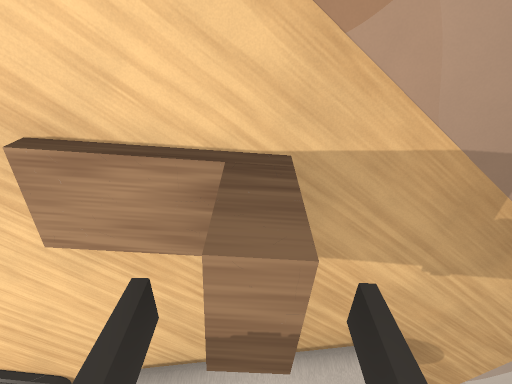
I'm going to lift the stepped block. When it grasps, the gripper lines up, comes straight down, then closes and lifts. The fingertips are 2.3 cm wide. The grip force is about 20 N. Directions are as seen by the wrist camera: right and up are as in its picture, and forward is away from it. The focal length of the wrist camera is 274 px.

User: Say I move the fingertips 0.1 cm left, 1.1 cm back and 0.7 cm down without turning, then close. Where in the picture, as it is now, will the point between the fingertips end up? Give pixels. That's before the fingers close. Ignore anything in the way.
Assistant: (251, 333)

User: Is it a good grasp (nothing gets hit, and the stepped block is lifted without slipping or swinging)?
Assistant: Yes.

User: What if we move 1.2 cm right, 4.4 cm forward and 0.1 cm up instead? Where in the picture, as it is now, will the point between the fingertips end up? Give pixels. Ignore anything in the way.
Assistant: (276, 266)

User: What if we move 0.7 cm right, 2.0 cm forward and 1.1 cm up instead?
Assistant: (269, 259)
